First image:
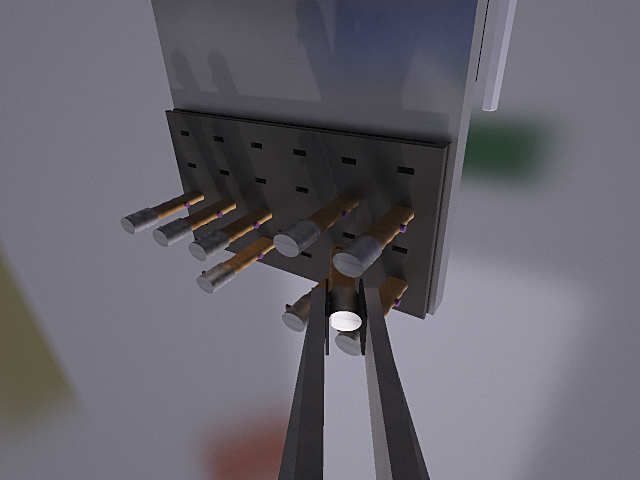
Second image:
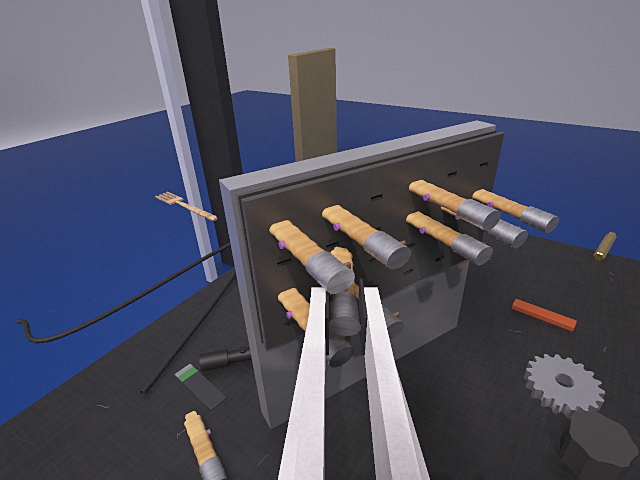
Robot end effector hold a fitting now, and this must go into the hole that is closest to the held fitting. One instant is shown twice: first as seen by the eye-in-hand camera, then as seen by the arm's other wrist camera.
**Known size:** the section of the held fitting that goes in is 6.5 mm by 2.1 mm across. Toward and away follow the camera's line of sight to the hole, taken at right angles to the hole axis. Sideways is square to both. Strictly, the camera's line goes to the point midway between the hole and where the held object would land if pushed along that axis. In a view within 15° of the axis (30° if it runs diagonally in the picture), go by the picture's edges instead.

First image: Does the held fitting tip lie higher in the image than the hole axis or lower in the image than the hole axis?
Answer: lower

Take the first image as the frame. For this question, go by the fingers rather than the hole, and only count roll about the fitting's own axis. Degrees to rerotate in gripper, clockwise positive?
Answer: -13°

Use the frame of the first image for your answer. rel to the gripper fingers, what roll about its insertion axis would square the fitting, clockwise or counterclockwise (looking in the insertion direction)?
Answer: counterclockwise

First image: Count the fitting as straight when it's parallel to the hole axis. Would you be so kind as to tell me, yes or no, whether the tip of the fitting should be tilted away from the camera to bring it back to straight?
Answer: No

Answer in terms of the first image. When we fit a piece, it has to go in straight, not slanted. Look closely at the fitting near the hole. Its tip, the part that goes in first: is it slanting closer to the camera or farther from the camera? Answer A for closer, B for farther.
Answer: B

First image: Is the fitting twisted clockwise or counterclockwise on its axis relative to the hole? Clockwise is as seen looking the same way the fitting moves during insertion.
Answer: clockwise

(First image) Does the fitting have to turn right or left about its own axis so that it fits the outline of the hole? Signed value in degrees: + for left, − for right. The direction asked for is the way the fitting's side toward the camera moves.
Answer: 15

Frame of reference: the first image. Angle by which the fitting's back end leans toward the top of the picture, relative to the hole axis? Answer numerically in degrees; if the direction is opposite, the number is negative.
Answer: -24

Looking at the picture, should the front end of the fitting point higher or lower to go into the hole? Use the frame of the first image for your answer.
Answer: lower

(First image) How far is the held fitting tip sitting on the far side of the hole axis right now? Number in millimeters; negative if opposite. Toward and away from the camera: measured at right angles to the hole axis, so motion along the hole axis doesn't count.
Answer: 1.3

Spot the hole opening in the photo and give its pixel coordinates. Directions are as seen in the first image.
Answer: (348, 235)

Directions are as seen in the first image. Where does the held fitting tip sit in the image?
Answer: (340, 244)

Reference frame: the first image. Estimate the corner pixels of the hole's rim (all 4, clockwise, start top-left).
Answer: (342, 231), (355, 235), (355, 240), (342, 236)

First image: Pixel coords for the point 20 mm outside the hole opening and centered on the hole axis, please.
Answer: (325, 255)

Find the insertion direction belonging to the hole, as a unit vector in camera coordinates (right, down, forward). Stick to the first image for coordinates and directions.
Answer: [0.53, -0.44, 0.73]

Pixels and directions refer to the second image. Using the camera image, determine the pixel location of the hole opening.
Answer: (332, 245)

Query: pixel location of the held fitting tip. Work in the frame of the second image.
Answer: (340, 249)

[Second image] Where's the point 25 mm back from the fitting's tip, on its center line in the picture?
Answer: (342, 281)

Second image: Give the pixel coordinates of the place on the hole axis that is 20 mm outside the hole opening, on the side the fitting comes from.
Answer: (357, 265)

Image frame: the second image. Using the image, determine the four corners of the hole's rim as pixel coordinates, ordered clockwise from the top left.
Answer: (326, 245), (338, 241), (338, 245), (326, 250)

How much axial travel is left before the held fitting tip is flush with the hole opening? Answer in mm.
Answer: 6.6 mm

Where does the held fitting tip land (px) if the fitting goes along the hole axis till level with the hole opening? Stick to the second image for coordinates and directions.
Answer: (333, 242)

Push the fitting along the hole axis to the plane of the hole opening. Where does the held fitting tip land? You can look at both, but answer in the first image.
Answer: (348, 238)
